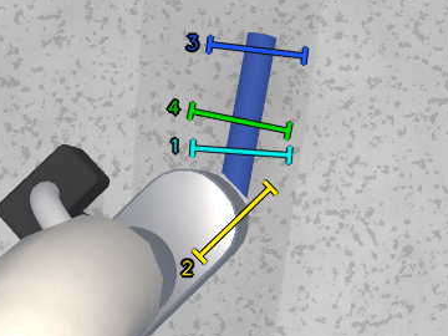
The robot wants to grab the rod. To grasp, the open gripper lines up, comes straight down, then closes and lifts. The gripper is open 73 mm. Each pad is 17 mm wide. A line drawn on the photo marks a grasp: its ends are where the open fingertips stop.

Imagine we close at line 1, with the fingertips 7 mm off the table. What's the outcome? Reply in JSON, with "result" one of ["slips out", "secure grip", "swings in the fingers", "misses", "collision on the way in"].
{"result": "secure grip"}
